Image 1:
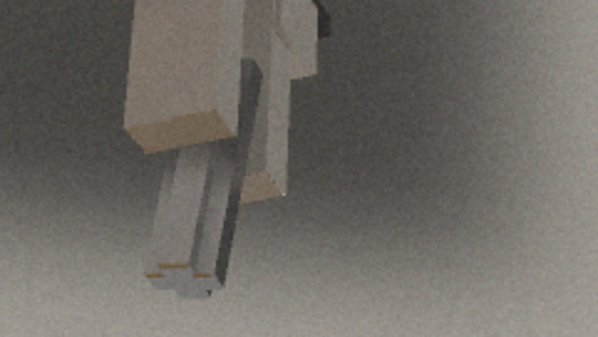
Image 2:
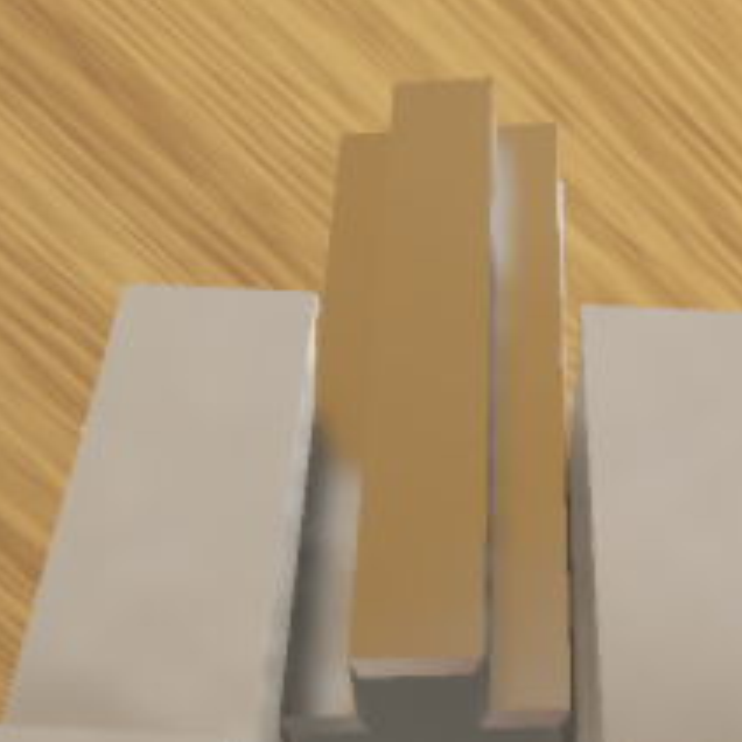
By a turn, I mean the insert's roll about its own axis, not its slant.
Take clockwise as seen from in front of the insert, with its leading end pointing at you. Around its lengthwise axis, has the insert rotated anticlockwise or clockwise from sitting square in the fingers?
clockwise
